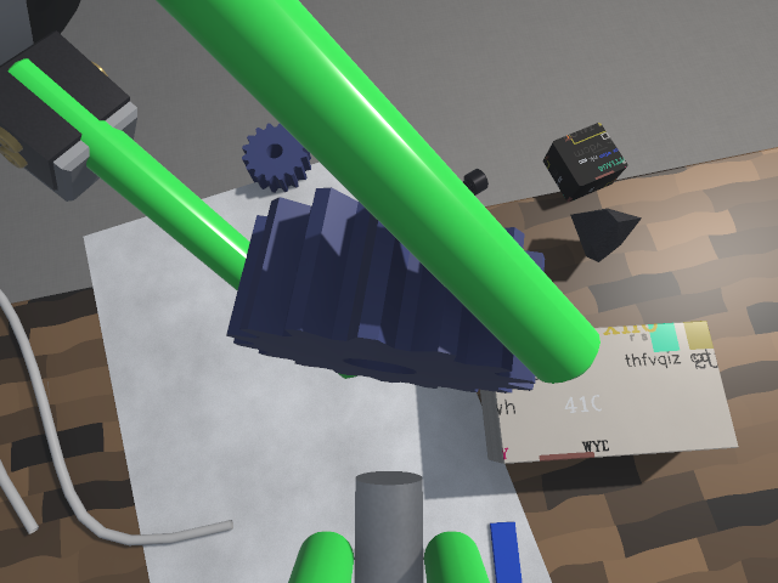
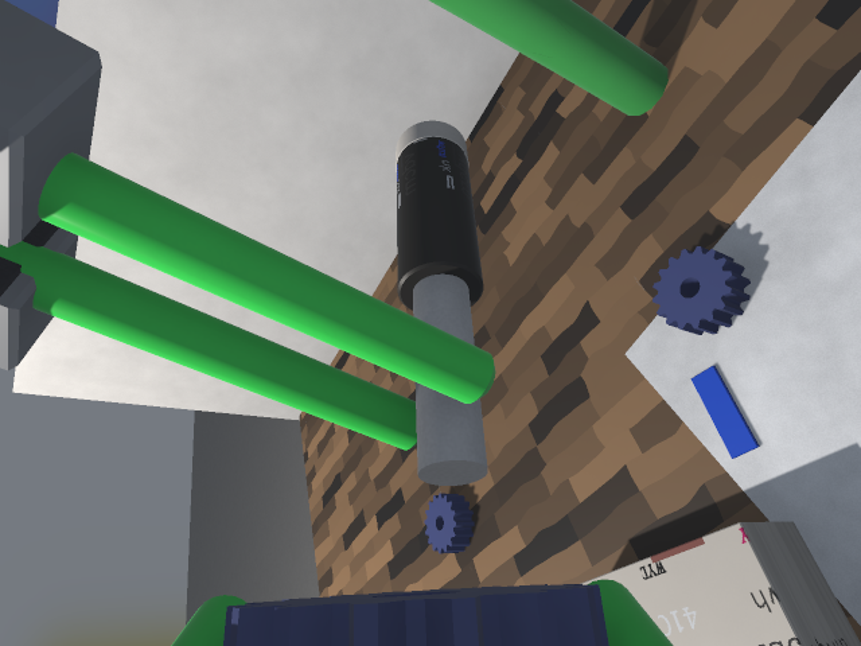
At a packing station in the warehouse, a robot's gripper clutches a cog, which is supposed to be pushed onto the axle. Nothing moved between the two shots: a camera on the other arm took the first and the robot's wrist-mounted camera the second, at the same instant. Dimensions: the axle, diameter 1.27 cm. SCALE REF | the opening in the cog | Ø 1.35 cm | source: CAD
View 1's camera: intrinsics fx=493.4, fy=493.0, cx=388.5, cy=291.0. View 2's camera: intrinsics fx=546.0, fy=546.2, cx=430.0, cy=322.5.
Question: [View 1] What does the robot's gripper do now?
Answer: Swing the cog's tail end 9° left and 6° towards the camera, pivoting on its leading end. Move the cog 2 mm right and 9 mm away from the camera. Then guide it straight on.
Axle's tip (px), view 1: (389, 477)
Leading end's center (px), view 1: (379, 366)
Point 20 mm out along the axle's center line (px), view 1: (389, 370)
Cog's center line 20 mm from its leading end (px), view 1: (397, 261)
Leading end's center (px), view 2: (415, 594)
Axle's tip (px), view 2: (452, 473)
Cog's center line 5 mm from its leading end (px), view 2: (417, 632)
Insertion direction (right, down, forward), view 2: [-0.04, -0.81, 0.59]
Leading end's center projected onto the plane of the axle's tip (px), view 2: (412, 461)
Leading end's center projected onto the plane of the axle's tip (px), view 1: (379, 489)

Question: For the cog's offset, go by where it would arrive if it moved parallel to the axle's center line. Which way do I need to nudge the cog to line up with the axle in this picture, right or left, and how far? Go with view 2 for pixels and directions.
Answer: Right, 7 mm
